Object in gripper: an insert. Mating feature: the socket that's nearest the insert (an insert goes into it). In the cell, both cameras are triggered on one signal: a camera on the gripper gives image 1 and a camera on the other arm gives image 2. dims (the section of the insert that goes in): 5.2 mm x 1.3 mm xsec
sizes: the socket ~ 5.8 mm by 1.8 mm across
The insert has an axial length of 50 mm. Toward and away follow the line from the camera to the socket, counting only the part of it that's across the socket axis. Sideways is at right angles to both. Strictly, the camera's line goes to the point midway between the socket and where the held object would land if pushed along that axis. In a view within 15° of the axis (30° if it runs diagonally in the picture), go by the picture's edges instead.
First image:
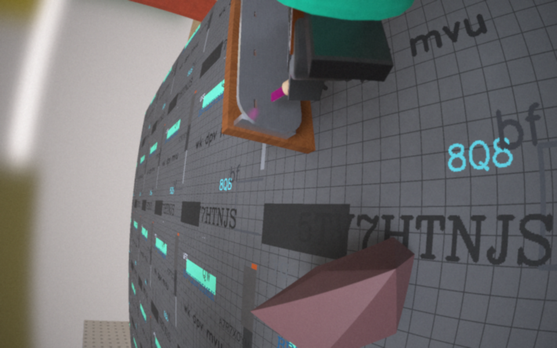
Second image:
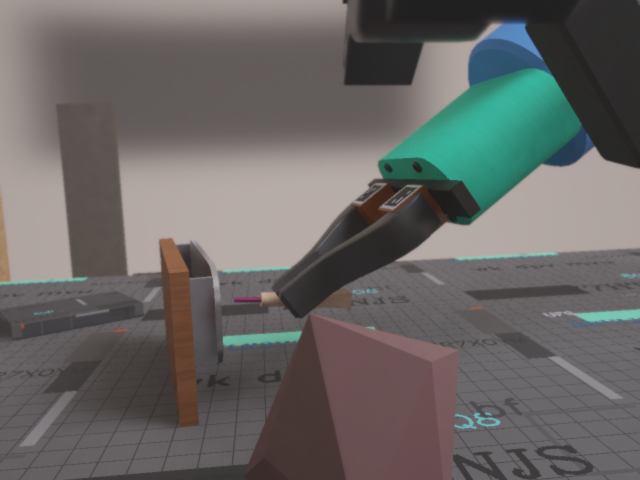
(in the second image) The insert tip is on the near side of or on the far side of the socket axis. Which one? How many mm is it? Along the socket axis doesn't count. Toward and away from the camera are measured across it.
3.0 mm to the far side
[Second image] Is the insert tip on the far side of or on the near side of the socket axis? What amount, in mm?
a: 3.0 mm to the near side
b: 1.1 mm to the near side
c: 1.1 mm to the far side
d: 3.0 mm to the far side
d
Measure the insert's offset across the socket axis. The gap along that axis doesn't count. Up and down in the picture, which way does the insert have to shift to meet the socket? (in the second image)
Up
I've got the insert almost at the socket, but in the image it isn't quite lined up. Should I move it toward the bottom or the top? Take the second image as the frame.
top
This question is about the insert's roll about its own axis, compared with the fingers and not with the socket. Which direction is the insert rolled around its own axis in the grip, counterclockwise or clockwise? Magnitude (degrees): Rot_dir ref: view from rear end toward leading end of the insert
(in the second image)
Unclear from this view: somewhere between 13 degrees clockwise and 17 degrees counterclockwise. I'd look again from closer, or from another side.
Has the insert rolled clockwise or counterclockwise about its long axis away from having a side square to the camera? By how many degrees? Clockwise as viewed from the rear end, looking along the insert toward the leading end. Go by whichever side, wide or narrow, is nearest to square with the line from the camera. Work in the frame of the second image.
Hard to tell from this view: probably between 6 degrees clockwise and 32 degrees counterclockwise. I'd look again from closer, or from another side.
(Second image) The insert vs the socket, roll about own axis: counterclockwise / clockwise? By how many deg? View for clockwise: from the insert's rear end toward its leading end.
Hard to tell from this view: probably between 12 degrees clockwise and 18 degrees counterclockwise. A closer look or another angle would help.
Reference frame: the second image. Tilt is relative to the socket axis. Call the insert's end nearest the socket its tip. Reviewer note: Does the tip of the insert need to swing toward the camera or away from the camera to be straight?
The tip needs to swing 3° toward the camera.
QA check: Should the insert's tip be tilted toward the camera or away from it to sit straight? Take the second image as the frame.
The tip should be tilted 3° toward the camera.
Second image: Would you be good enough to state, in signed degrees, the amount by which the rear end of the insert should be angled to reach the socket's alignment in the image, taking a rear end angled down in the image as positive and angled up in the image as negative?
-5°
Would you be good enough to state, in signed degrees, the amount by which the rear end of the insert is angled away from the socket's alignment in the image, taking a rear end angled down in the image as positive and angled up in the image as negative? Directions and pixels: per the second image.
+5°
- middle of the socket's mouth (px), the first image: (255, 103)
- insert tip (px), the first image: (271, 97)
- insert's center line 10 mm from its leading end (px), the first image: (284, 89)
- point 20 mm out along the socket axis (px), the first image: (277, 84)
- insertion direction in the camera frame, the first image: [-0.58, 0.26, 0.77]
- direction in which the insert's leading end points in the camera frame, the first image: [-0.64, 0.19, 0.74]
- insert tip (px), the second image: (233, 299)
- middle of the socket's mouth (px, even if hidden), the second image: (216, 288)
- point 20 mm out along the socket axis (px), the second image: (264, 284)
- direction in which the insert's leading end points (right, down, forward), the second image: [-0.97, -0.02, -0.24]
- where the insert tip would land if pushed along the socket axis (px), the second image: (216, 301)
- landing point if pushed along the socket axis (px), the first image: (264, 103)
